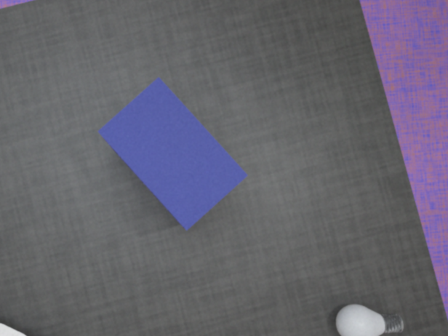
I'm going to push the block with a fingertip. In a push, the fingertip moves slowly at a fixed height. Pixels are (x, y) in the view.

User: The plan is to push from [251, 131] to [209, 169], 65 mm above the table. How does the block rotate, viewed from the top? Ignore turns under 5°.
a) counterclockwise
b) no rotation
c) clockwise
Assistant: c
